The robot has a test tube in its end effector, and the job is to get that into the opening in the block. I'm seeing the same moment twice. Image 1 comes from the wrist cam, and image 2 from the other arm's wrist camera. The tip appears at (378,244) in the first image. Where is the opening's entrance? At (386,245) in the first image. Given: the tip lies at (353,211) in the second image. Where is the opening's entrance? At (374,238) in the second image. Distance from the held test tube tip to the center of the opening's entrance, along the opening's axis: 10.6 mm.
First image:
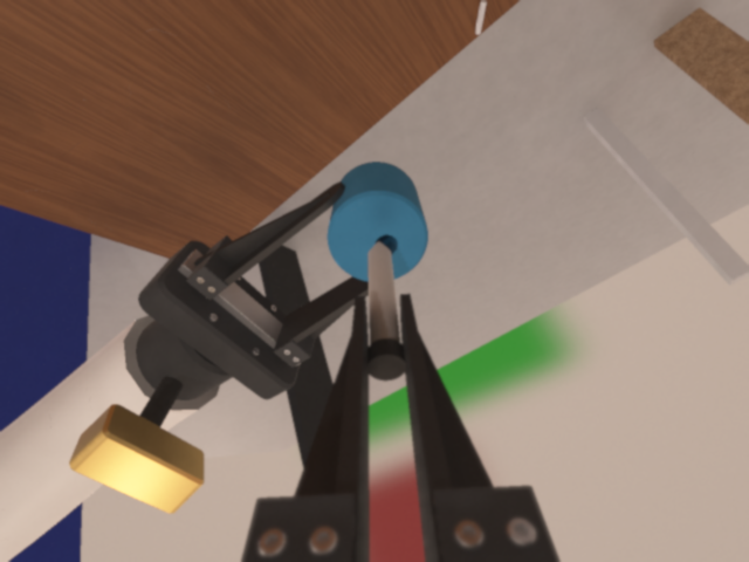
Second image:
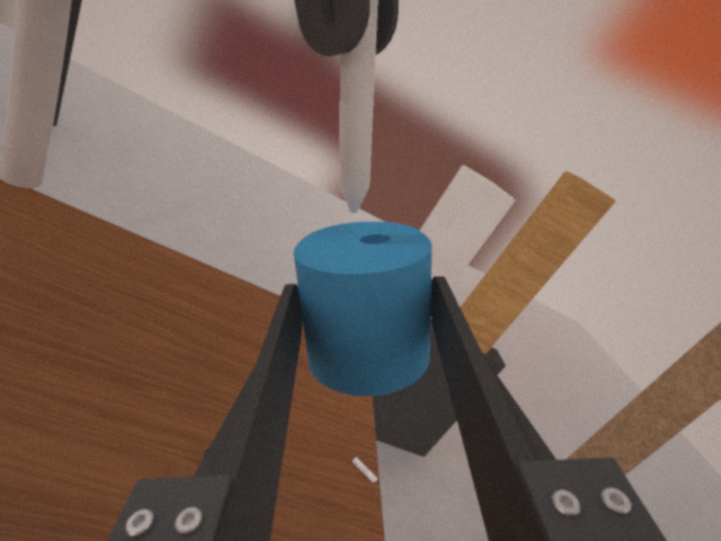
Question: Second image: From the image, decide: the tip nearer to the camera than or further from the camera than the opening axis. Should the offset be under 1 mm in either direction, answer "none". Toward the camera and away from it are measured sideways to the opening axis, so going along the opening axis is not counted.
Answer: none
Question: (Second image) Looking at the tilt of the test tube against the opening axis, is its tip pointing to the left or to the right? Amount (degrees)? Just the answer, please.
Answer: 5° left
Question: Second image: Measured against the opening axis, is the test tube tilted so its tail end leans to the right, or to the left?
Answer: Right
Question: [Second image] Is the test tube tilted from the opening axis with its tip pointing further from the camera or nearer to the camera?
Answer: Further
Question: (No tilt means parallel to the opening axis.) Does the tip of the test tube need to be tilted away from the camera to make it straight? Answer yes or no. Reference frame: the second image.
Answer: no
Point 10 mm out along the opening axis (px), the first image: (387,254)
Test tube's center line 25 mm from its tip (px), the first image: (380,275)
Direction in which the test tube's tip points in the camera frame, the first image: [-0.03, -0.61, 0.79]
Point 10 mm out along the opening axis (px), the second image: (373,212)
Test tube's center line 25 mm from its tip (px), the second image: (355,140)
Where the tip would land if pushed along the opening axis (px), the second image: (355,239)
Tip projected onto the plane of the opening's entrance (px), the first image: (378,234)
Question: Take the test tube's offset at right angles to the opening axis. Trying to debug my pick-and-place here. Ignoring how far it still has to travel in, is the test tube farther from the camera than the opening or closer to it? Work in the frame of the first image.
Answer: Closer
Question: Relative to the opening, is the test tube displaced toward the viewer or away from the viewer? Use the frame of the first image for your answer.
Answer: Toward the viewer
